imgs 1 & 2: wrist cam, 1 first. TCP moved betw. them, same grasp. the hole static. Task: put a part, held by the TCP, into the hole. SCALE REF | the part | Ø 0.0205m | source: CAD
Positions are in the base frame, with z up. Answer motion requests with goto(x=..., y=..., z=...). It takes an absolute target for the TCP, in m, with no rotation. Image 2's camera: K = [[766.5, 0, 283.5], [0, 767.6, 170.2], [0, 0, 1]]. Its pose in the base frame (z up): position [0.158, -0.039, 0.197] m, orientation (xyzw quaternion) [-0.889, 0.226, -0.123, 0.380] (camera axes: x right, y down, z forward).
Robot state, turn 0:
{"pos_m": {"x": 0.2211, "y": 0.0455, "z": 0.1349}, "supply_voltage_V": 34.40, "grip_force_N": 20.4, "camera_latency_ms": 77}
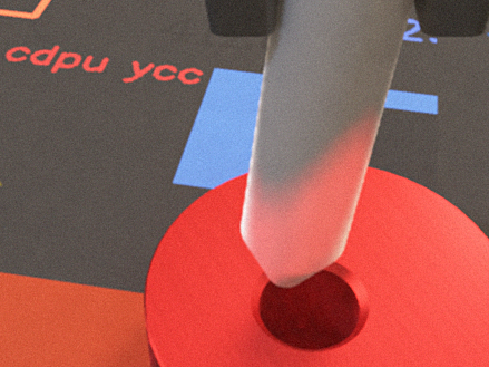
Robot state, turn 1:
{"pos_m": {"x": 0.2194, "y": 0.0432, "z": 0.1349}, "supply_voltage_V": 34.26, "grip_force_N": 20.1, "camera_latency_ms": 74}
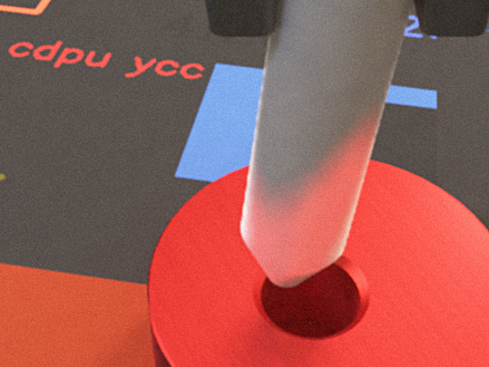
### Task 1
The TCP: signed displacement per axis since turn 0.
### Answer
{"x": -0.0017, "y": -0.0023, "z": 0.0000}
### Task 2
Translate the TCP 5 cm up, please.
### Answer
goto(x=0.2194, y=0.0432, z=0.1849)
